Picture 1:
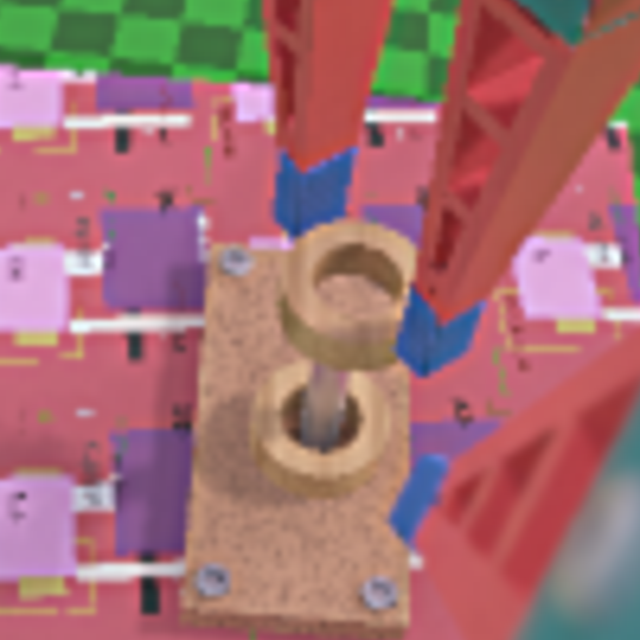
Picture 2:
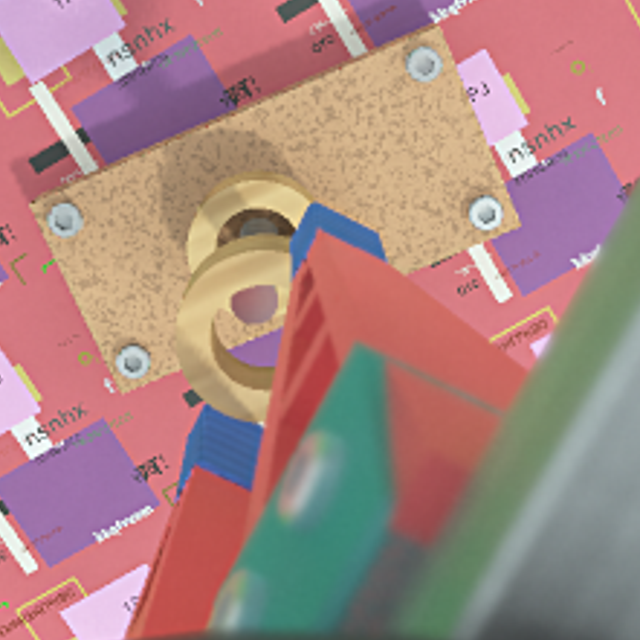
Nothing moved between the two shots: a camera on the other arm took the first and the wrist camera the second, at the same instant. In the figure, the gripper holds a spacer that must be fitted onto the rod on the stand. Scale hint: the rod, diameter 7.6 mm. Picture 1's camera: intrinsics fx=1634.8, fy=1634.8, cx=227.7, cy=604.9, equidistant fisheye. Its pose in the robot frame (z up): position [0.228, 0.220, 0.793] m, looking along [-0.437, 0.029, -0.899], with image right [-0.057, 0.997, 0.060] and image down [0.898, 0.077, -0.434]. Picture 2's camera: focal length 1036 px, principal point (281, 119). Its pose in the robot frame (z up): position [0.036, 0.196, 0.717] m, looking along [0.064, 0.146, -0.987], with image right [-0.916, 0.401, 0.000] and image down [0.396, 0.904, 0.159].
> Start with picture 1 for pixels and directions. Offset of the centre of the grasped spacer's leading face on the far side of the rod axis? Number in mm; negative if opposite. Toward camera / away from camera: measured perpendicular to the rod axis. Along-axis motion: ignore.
1.5
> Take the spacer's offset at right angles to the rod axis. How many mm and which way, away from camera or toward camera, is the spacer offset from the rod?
1.5 mm away from the camera.
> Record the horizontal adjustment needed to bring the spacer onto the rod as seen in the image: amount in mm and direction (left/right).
1.5 mm left
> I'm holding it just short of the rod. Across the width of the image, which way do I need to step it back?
To the left.
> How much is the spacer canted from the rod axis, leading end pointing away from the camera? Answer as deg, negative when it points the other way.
-0.1
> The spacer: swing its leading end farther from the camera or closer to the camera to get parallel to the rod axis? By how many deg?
farther, 0.1 degrees
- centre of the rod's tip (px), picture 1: (339, 330)
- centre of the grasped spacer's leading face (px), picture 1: (351, 311)
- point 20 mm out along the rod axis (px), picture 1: (353, 260)
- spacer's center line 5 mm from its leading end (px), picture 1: (355, 293)
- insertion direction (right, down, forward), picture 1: [-0.06, 0.43, 0.90]
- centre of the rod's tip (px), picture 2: (254, 301)
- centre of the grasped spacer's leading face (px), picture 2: (265, 317)
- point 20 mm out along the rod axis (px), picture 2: (250, 350)
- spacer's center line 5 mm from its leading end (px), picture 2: (265, 328)
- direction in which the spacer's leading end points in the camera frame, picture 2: [0.00, -0.16, 0.99]
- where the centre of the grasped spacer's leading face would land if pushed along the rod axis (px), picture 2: (266, 307)
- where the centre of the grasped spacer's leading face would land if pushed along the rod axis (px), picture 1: (348, 325)
